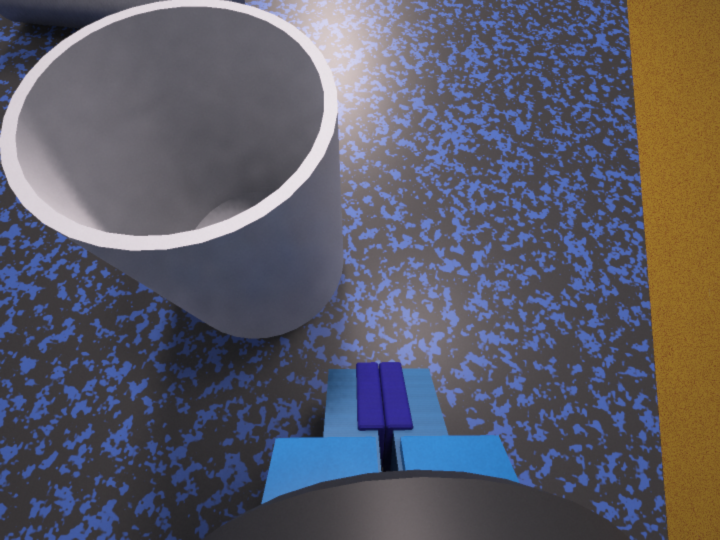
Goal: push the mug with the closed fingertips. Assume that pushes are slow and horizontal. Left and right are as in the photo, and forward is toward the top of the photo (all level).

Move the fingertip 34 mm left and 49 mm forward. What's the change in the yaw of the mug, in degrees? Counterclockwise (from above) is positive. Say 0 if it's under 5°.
0

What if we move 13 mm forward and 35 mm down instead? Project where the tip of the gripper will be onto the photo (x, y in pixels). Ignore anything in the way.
(371, 360)

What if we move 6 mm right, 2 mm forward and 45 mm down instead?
(383, 387)

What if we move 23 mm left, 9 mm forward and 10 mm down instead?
(311, 360)

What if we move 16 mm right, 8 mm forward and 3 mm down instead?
(422, 361)
